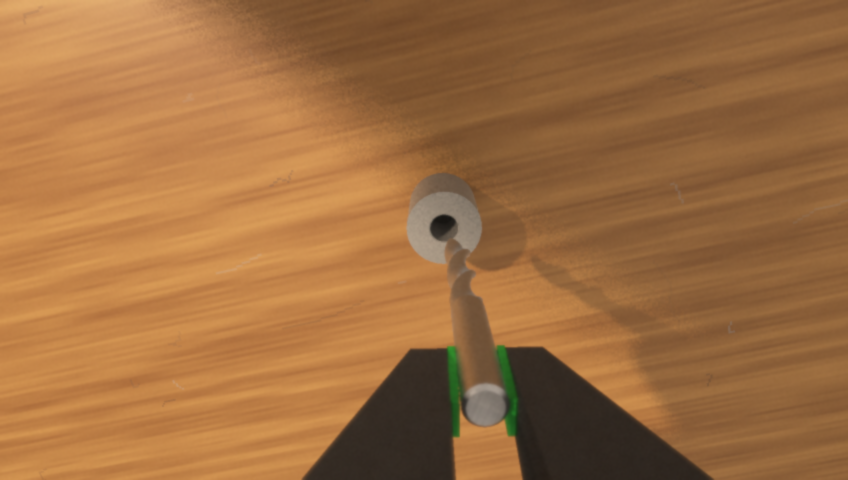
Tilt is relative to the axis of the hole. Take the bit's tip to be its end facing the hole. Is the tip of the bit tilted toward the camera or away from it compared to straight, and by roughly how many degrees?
Away from the camera, 3°

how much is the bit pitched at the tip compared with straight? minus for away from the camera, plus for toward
-3°

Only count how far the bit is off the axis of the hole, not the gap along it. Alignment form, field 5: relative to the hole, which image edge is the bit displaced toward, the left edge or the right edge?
Right edge
